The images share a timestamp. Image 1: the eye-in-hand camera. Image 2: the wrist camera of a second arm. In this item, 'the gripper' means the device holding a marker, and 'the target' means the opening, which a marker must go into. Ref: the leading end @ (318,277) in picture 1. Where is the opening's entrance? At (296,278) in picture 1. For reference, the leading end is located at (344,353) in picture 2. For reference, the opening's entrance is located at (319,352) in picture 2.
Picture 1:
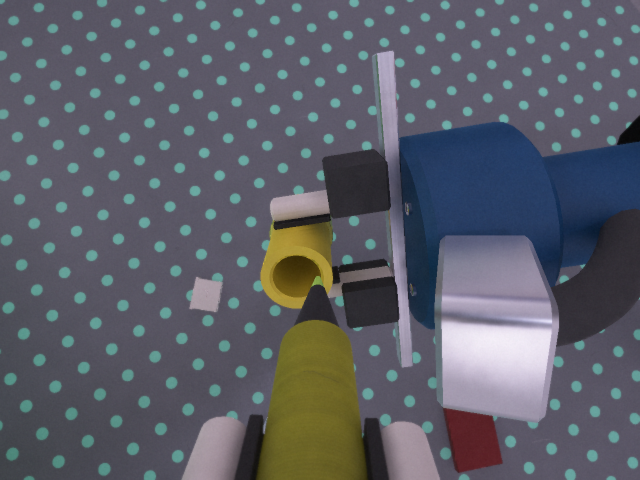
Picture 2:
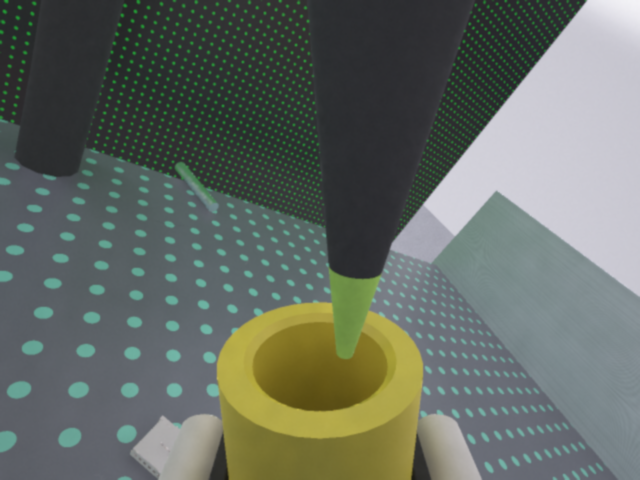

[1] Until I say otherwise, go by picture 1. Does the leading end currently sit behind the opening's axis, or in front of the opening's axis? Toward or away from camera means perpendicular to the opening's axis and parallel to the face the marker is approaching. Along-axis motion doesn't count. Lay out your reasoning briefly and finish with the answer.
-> Picture 1: leading end at (318,277), opening at (296,278)
Picture 2: leading end at (344,353), opening at (319,352)
Let g be the gap along the axis, d the offset away from picture 1's camera, and s the offset to the right in picture 1
s ≈ 7.4 mm
In picture 1 it looks -0.9 mm out along the axis: 0.51 g + 0.86 d - 0.05 s = -0.9
In picture 2 it looks -0.1 mm out along the axis: 0.8 g + 0.13 d - 0.59 s = -0.1
Solving: g = 6.0 mm, d = -4.2 mm
So: in front
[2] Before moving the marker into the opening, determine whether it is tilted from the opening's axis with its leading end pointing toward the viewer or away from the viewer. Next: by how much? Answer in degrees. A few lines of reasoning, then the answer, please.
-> Leading end at (318,277)
50 mm back along its center line: (314,386)
If it were straight, that would be at (317,400)
The difference has a component of 13.8 px toward the viewer
At about 3.56 px/mm, that's 13.8 / 3.56 = 3.9 mm
Its tail end leans asin(3.9 / 50) = 4° that way, so its leading end points away from the viewer
So: away, 4 deg
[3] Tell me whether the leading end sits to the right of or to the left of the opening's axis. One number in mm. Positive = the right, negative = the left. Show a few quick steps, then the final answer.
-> Leading end at (318,277), opening at (296,278)
Gap along the axis ≈ 6.0 mm
Pushed straight in, it lands at (318,269)
Its miss has a component of 20.8 px to the right
Scale that way ≈ 2.82 px/mm
Offset = 20.8 / 2.82 = 7.4 mm
So: 7.4
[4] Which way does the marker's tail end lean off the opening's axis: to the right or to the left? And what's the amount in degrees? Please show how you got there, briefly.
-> Leading end at (318,277)
50 mm back along its center line: (314,386)
If it were straight, that would be at (317,400)
The difference has a component of 4.0 px to the left
At about 4.86 px/mm, that's 4.0 / 4.86 = 0.8 mm
Its tail end leans asin(0.8 / 50) = 1° that way, so its leading end points to the right
So: left, 1 deg
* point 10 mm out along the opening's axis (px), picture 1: (295,294)
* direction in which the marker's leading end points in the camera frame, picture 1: [0.01, -0.34, 0.94]
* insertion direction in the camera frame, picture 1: [0.00, -0.41, 0.91]
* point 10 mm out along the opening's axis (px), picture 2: (319,282)
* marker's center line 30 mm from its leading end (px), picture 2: (386,16)
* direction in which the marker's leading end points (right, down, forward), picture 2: [-0.08, 0.94, 0.33]
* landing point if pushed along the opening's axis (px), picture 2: (343,399)
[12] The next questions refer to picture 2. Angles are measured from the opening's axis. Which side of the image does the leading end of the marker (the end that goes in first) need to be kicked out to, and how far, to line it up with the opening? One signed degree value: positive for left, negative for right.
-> -5°
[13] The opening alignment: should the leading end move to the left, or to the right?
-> left
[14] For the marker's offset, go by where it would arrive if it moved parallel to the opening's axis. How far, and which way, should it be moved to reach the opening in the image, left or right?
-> 2.8 mm left
